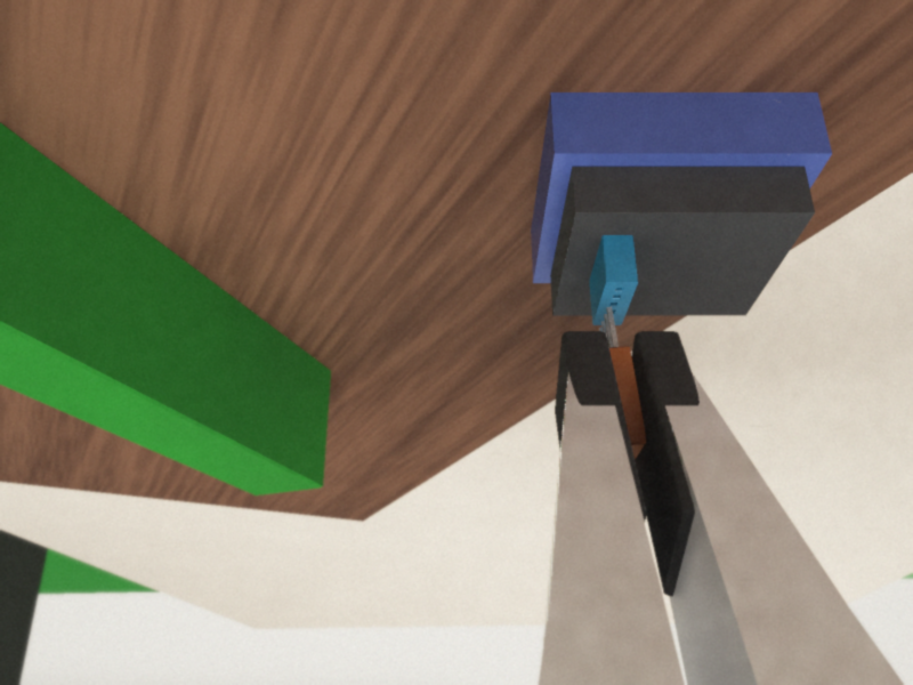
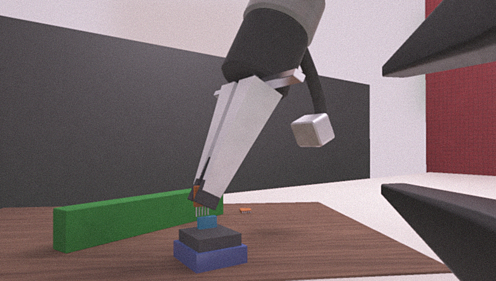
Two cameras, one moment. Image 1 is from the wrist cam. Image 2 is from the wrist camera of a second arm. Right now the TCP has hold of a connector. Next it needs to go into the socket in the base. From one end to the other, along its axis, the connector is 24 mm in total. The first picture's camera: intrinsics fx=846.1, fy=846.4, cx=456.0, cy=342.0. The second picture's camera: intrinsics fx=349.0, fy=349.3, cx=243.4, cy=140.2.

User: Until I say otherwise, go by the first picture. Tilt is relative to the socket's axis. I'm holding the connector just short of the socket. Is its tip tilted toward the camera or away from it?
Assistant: Toward the camera.

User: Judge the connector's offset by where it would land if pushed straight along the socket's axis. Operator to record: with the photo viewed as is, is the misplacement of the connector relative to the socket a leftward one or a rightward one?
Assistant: Leftward

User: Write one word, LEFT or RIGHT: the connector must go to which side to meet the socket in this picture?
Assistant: RIGHT

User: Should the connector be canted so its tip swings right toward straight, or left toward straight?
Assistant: Right

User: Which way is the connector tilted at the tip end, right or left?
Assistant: Left

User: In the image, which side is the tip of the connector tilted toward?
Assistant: Left

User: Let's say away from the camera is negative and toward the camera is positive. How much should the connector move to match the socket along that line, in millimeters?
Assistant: +3.6 mm

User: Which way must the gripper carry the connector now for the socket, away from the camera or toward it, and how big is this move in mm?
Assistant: Toward the camera, 3.6 mm.

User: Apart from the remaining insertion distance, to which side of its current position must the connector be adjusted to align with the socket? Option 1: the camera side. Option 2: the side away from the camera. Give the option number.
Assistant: 1
